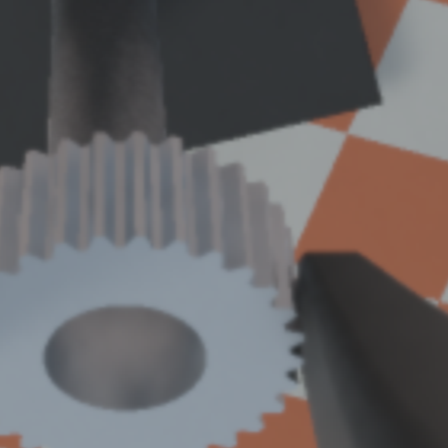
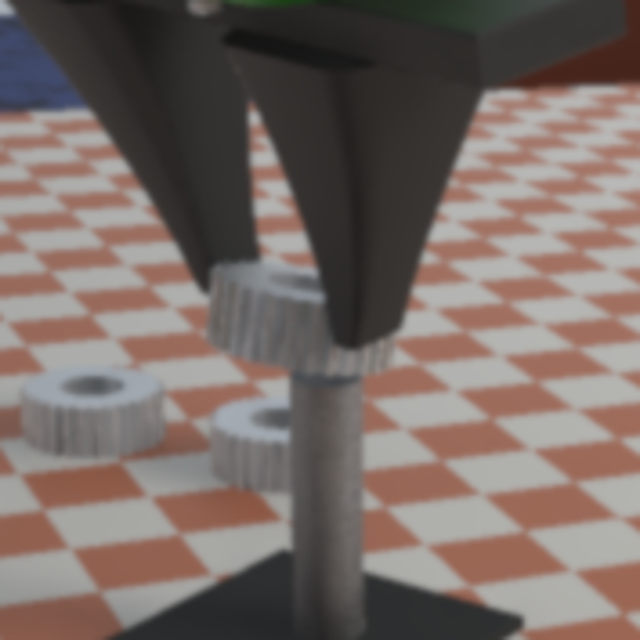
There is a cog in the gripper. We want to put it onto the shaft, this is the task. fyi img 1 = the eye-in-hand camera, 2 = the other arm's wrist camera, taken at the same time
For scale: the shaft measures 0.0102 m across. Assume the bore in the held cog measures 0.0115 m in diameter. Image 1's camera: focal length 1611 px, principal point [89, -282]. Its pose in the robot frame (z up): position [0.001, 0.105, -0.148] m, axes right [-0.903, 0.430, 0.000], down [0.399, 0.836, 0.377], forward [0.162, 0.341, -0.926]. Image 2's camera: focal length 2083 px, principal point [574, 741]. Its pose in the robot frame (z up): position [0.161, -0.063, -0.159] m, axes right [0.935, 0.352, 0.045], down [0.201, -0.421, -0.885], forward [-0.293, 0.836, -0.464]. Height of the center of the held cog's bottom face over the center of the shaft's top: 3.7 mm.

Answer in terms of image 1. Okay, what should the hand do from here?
Swing the cog's back end 9° toward the viewer, pivoting on its leading end. Move the cog 1 mm to the left and 4 mm away from the viewer. Then guide it straight on.
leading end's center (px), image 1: [124, 252]
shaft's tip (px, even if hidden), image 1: [109, 257]
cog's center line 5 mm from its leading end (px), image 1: [124, 308]
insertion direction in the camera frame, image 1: [0.00, -0.38, 0.93]
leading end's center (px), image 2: [299, 351]
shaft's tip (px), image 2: [326, 375]
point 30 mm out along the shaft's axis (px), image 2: [323, 151]
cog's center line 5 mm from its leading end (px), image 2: [303, 314]
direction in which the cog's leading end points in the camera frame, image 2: [-0.17, 0.92, 0.37]
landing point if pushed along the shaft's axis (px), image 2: [299, 378]
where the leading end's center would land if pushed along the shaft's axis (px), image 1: [123, 219]

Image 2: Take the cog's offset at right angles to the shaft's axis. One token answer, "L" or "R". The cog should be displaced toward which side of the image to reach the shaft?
R

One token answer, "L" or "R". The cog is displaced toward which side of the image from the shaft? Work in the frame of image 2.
L
